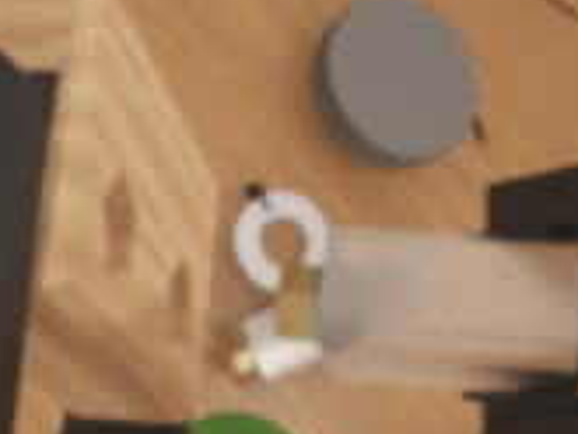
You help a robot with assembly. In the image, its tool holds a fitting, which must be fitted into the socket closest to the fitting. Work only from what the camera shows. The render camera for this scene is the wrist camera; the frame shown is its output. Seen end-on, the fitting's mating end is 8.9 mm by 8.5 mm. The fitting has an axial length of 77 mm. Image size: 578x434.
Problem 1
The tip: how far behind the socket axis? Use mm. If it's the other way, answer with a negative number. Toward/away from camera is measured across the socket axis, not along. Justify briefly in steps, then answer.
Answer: Tip at (281, 303), socket at (180, 303)
Gap along the axis ≈ 11.5 mm
Pushed straight in, it lands at (185, 301)
Its miss has a component of 5.0 px away from the viewer
Scale that way ≈ 2.23 px/mm
Offset = 5.0 / 2.23 = 2.2 mm
Final answer: 2.2
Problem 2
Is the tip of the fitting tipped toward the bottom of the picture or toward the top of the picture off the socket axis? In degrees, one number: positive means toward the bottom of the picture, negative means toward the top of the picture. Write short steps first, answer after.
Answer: Tip at (281, 303)
30 mm back along its center line: (539, 321)
If it were straight, that would be at (539, 309)
The difference has a component of 11.9 px toward the bottom of the picture
At about 9.29 px/mm, that's 11.9 / 9.29 = 1.3 mm
Its tail end leans asin(1.3 / 30) = 2° that way, so its tip points toward the top of the picture
Final answer: -2
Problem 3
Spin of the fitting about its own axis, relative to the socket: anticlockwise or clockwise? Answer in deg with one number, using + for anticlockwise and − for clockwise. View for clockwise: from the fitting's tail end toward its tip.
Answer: 5
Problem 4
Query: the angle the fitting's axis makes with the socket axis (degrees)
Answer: 3°
